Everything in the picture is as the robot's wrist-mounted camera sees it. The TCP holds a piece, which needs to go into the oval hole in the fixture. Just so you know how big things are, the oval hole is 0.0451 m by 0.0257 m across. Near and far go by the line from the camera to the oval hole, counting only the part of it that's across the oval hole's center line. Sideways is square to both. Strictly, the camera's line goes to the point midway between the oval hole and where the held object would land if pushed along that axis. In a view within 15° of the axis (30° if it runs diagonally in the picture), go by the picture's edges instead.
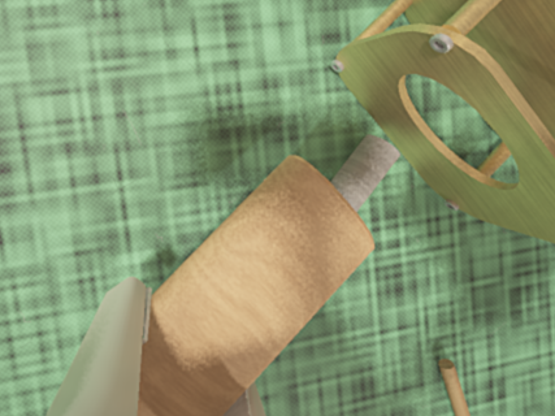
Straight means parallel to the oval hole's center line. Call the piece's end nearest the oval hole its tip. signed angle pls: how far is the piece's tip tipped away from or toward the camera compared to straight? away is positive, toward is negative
+2°
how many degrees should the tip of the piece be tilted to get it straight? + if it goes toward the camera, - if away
+2°
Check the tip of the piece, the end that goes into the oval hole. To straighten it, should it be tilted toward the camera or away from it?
Toward the camera
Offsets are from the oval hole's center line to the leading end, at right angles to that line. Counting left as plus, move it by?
-10 mm
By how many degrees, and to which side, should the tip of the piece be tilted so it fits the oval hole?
2° to the right
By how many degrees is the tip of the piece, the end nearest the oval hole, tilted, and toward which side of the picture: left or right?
2° to the left
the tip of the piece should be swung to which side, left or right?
right
